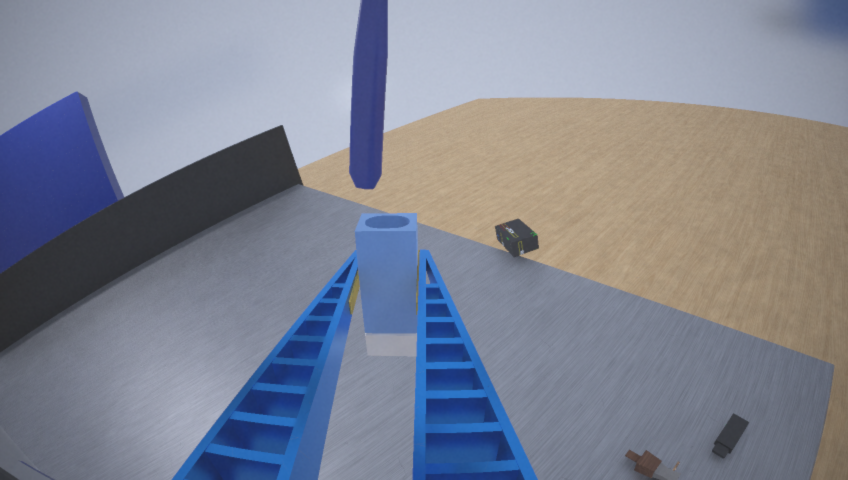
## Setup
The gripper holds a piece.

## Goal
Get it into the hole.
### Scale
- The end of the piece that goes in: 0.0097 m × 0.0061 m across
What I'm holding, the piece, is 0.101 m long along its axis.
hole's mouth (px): (387, 221)
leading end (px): (365, 187)
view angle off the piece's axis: 74.2 deg
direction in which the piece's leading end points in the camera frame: [-0.07, 0.92, 0.39]
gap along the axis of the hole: 10.6 mm
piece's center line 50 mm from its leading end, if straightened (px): (357, 8)
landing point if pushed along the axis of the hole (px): (367, 221)
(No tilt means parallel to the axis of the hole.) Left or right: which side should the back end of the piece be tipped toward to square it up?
Left
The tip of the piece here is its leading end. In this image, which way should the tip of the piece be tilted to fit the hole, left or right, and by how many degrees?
Right, 4.7 degrees
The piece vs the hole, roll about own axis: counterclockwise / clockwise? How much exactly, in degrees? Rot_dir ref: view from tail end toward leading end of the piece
clockwise, 22.0 deg
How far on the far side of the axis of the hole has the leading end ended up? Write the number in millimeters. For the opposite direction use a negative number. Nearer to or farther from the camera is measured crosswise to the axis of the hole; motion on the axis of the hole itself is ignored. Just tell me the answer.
+1.1
